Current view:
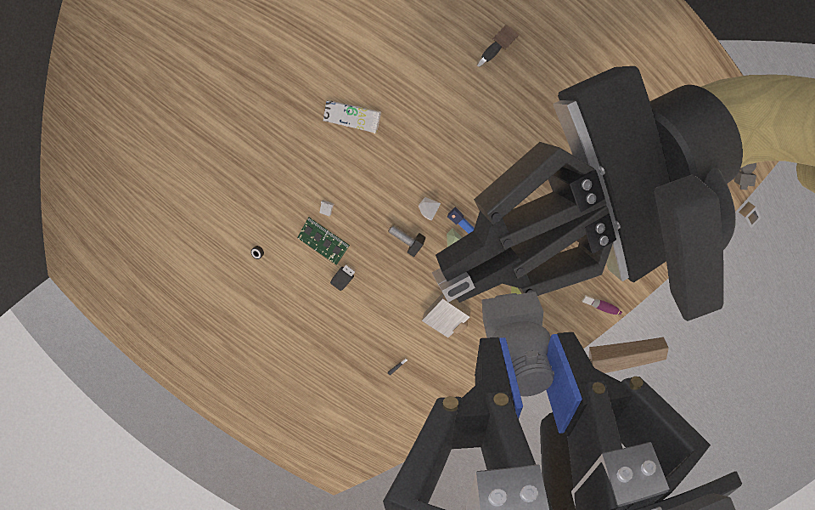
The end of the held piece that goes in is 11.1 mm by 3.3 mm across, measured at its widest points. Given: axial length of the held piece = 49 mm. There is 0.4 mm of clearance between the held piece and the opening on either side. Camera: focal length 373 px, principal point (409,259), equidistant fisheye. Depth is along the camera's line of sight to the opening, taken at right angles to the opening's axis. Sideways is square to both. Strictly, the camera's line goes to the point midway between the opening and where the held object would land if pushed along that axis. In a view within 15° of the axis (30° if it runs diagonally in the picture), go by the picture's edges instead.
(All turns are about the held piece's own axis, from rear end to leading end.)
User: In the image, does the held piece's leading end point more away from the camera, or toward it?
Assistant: away
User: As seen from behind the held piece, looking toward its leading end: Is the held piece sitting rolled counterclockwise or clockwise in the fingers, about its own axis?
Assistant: counterclockwise
